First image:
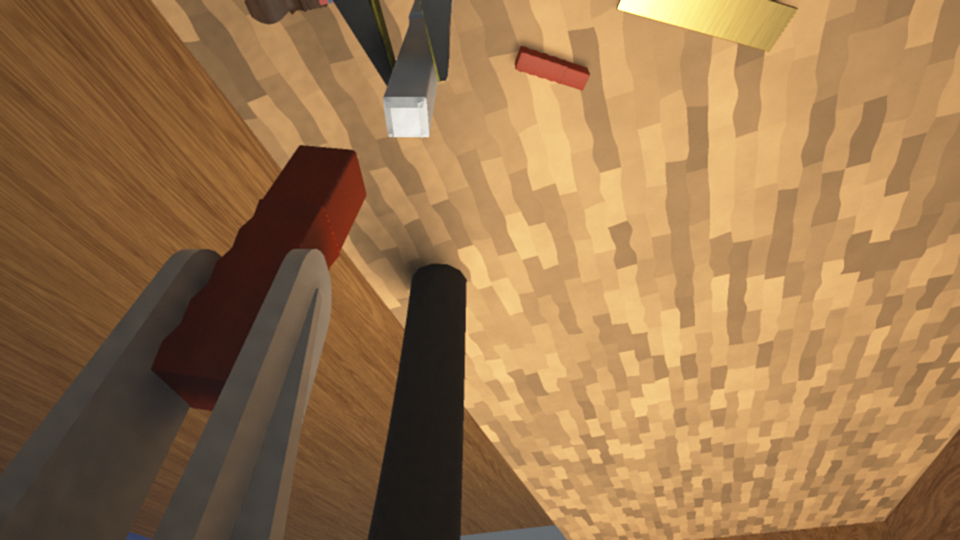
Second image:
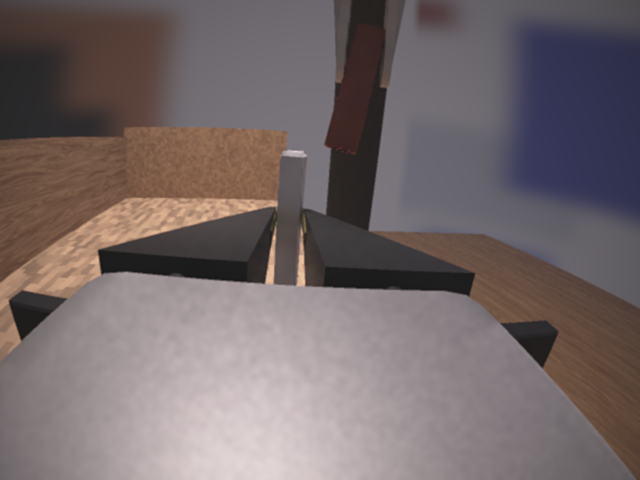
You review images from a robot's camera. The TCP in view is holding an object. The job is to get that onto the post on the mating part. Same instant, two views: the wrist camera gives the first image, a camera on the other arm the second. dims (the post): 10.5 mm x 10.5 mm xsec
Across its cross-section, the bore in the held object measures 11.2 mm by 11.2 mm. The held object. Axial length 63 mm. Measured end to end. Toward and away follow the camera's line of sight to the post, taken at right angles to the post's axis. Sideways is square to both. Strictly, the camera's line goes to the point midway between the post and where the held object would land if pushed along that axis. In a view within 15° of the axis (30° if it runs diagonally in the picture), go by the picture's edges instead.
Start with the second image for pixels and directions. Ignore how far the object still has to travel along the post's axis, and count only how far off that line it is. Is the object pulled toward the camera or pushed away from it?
pushed
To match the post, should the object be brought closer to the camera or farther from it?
Closer
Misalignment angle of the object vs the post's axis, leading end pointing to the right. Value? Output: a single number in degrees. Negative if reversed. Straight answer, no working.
-9
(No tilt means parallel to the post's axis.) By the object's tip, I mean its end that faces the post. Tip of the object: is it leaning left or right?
Left.
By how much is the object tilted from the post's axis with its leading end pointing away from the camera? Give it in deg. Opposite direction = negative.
-5
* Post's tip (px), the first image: (405, 121)
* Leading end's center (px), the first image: (334, 171)
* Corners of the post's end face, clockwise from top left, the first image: (385, 103), (422, 103), (425, 137), (389, 137)
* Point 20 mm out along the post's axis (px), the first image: (395, 163)
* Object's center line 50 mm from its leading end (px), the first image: (242, 332)
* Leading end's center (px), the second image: (340, 149)
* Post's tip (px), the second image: (294, 151)
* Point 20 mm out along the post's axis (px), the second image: (298, 107)
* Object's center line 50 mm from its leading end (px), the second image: (365, 54)
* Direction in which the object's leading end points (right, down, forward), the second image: [-0.25, 0.94, 0.21]
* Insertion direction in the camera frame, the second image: [-0.09, 0.95, 0.31]
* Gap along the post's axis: 2.0 mm
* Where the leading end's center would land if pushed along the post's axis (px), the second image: (339, 153)
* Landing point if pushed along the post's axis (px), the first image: (335, 167)
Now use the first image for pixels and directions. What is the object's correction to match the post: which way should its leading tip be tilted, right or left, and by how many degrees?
Left, 5 degrees
